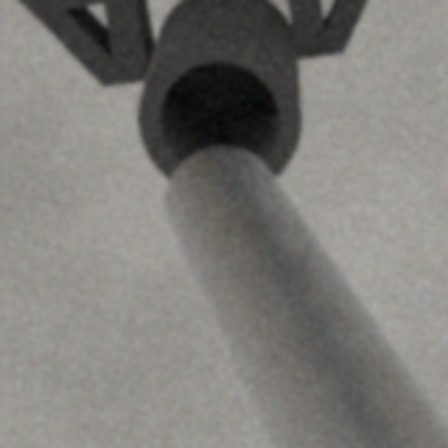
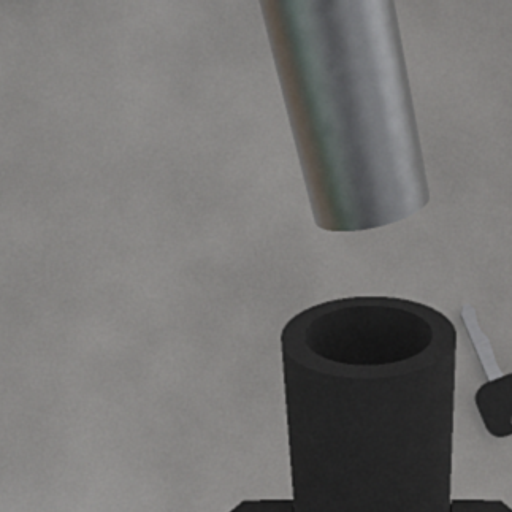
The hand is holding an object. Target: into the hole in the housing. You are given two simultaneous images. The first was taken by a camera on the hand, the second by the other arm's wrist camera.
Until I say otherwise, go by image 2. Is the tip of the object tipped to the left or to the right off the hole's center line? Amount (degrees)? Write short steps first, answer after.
Tip at (371, 207)
10 mm back along its center line: (346, 93)
If it were straight, that would be at (369, 91)
The difference has a component of 23.1 px to the left
At about 12.04 px/mm, that's 23.1 / 12.04 = 1.9 mm
Its tail end leans asin(1.9 / 10) = 11° that way, so its tip points to the right
So: Right, 11 deg
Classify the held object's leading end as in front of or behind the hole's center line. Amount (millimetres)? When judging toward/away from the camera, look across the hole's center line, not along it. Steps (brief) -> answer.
Image 2: tip at (371, 207), hole at (368, 333)
Image 1: tip at (222, 201), hole at (220, 120)
Let g be the gap along the axis, d the offset away from image 2's camera, and s the offset to the right in image 2
s ≈ 0.5 mm
In image 2 it looks 11.1 mm out along the axis: 0.89 g + 0.46 d = 11.1
In image 1 it looks 7.3 mm out along the axis: 0.26 g + 0.92 d + 0.28 s = 7.3
Solving: g = 9.9 mm, d = 5.0 mm
So: Behind, 5.0 mm
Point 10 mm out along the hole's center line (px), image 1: (217, 149)
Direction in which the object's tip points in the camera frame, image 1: [-0.30, -0.37, 0.88]
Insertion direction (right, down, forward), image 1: [-0.11, -0.38, 0.92]
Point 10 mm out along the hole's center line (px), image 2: (366, 228)
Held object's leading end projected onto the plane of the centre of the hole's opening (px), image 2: (373, 309)
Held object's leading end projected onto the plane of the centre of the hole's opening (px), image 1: (224, 170)
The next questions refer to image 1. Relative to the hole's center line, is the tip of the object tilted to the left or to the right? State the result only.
Left
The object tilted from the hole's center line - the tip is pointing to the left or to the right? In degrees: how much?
Left, 11 deg
